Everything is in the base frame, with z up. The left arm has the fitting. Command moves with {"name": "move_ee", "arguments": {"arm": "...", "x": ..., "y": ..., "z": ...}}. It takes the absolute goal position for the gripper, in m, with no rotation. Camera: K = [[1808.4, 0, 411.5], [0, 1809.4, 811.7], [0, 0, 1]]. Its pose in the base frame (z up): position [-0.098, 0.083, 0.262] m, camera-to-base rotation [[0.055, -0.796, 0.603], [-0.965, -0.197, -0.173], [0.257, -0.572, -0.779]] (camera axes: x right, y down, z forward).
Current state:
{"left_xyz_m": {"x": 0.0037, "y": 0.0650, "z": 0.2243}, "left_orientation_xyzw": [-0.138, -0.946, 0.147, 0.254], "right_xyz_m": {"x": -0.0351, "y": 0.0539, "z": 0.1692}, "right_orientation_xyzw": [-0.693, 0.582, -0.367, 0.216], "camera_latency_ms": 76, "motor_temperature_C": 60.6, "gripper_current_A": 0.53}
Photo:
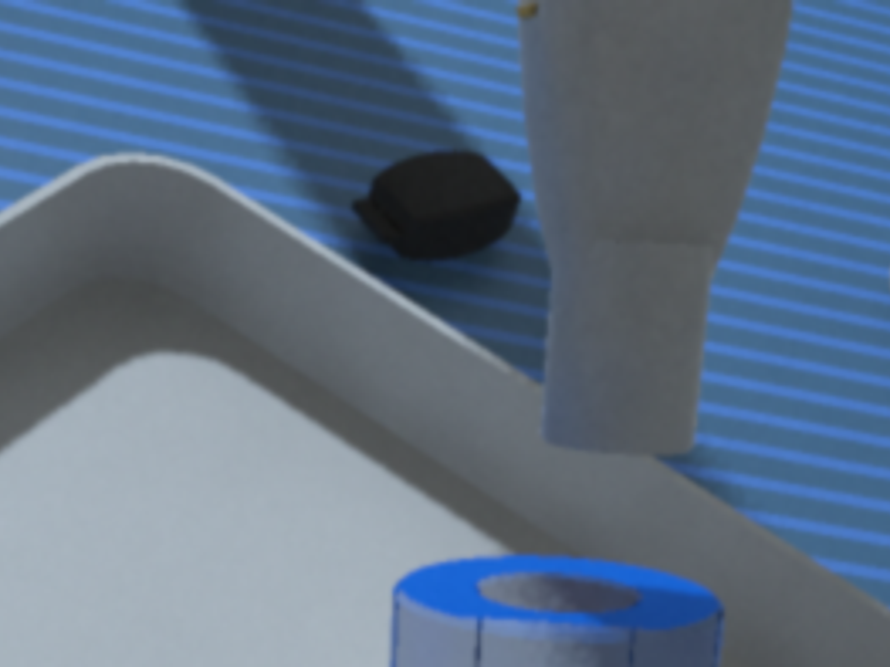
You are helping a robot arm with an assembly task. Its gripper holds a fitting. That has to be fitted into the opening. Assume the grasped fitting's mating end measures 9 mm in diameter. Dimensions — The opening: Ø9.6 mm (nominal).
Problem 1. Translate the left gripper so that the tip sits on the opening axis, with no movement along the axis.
{"name": "move_ee", "arguments": {"arm": "left", "x": 0.0043, "y": 0.0676, "z": 0.2233}}

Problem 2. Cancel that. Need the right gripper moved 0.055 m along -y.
{"name": "move_ee", "arguments": {"arm": "right", "x": -0.0351, "y": -0.0011, "z": 0.1692}}
